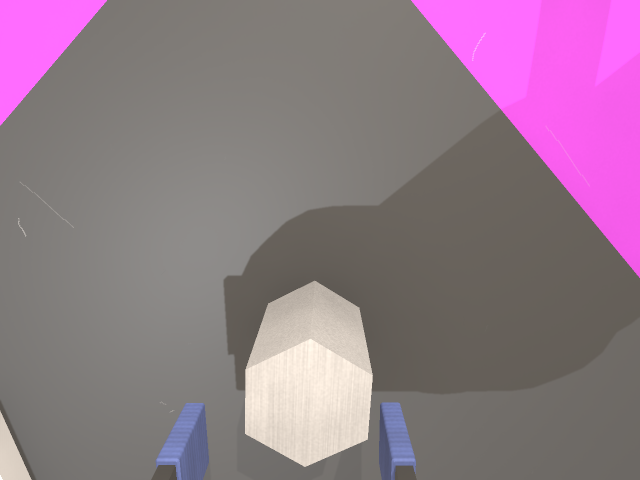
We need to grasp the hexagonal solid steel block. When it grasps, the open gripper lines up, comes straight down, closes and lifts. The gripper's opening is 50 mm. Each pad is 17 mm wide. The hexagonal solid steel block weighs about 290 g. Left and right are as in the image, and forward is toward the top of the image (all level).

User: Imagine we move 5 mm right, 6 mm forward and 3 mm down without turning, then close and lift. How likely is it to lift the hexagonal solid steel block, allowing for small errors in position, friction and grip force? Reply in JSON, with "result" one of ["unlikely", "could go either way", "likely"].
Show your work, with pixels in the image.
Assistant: Open fingertips: [224, 407] and [394, 407]
Their height above the table: 27 mm
Way in: clear.
The fingers overlap it by 17 mm from their tips.
Width at the pads: 31 mm
Once gripped, the pads press on it head-on.
Weight: about 290 g
Center of mass: [310, 361], 11 mm horizontally from the middle of where it's gripped
The pads can hold that.
Answer: {"result": "likely"}

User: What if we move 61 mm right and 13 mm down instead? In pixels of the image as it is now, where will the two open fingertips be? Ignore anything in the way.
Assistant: [409, 408] and [567, 408]

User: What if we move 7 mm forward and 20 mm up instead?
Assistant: [183, 461] and [390, 461]

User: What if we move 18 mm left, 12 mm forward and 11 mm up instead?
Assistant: [125, 419] and [316, 419]

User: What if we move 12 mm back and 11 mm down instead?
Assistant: [218, 441] and [373, 441]
